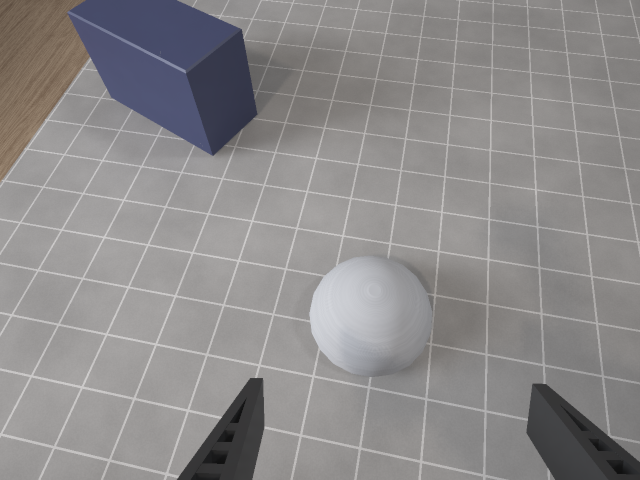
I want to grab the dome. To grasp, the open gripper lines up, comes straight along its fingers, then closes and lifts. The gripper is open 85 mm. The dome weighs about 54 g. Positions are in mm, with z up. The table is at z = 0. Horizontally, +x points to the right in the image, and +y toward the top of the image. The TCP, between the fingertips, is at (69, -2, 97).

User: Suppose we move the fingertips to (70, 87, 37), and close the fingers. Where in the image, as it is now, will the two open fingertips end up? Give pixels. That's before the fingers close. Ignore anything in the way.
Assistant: (290, 255) and (449, 257)

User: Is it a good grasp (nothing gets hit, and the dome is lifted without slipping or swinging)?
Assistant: No
